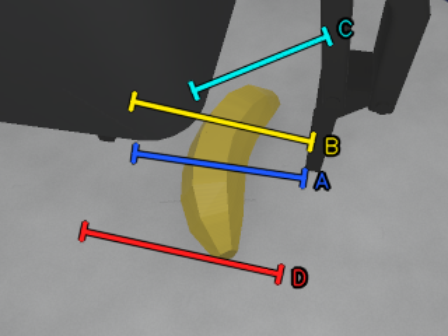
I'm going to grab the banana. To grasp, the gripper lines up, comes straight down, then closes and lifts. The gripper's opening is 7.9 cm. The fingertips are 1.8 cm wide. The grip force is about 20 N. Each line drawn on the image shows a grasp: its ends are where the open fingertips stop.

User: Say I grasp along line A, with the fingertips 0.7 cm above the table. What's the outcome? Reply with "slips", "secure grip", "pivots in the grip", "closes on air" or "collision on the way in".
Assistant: secure grip
